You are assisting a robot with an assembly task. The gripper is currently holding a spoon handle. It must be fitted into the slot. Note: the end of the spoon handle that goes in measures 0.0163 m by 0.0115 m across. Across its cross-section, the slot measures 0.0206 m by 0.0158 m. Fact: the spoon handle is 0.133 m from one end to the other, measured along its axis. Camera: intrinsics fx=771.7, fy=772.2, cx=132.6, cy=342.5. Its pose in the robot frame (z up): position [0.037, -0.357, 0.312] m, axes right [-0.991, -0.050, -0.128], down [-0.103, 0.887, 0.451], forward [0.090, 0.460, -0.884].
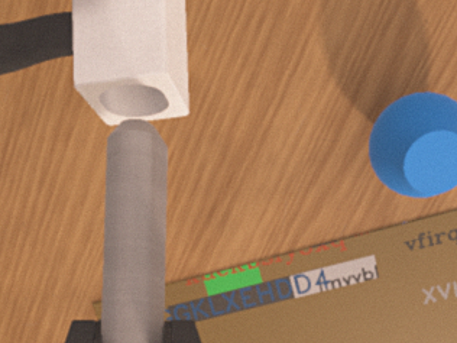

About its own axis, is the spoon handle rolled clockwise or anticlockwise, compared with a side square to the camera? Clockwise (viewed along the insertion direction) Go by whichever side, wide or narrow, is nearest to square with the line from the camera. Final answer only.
anticlockwise
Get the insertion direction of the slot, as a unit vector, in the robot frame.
[0.14, -0.85, -0.51]
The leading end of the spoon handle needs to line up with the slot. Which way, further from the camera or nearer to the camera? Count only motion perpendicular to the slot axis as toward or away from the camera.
further
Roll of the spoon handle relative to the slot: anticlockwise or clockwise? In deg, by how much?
anticlockwise, 10°
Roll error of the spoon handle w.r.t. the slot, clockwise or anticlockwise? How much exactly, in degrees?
anticlockwise, 10°
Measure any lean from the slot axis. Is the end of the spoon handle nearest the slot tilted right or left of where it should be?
right
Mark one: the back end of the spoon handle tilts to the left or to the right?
left
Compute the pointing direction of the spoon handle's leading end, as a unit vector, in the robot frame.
[0.09, -0.83, -0.55]
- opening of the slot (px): [134, 101]
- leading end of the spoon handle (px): [138, 127]
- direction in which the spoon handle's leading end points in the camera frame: [0.03, -0.99, 0.12]
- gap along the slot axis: 11.5 mm
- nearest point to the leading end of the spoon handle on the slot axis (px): [135, 148]
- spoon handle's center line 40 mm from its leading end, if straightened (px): [143, 305]
